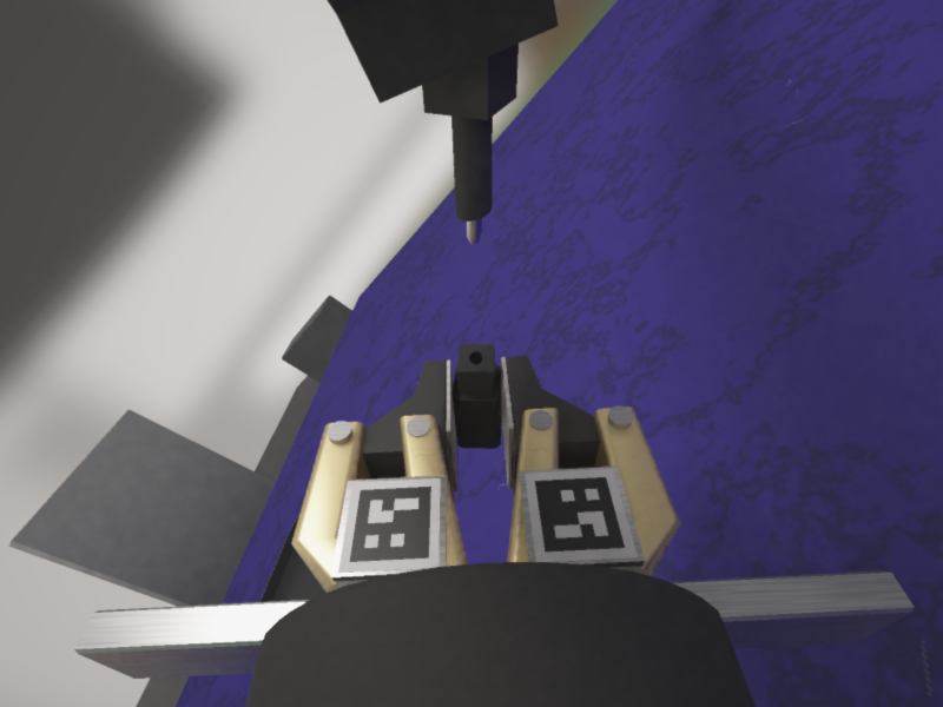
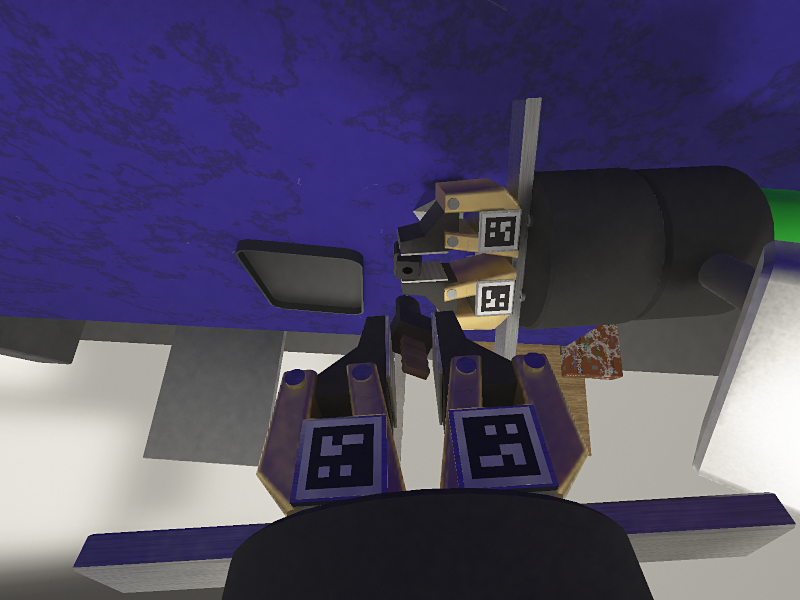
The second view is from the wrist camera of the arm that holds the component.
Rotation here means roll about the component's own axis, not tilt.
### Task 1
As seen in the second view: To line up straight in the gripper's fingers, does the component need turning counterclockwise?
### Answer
yes
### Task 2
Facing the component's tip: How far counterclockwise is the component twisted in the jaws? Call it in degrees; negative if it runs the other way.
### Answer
28
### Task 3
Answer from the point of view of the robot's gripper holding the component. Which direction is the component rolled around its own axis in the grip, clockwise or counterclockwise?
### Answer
clockwise
